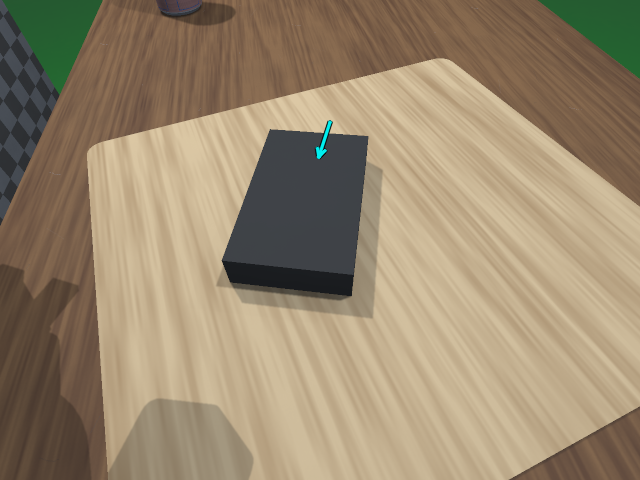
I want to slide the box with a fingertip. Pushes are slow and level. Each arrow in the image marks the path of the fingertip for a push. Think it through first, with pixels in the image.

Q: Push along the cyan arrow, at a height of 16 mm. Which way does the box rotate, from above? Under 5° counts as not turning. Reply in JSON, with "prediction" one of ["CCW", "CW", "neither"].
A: Center of mass: (305, 202)
Path: (330, 122) to (318, 156)
The line of the push goes through the center of mass.
That leaves almost no lever to turn it.
Answer: {"prediction": "neither"}
